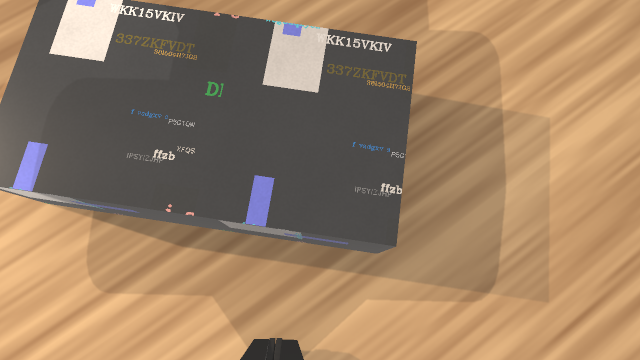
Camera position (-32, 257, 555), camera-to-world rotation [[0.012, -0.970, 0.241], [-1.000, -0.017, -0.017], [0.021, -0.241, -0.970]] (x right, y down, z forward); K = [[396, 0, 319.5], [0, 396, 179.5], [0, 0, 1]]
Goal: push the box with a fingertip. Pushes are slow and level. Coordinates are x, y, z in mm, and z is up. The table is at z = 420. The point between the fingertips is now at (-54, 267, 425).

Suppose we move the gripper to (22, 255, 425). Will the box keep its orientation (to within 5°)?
No.
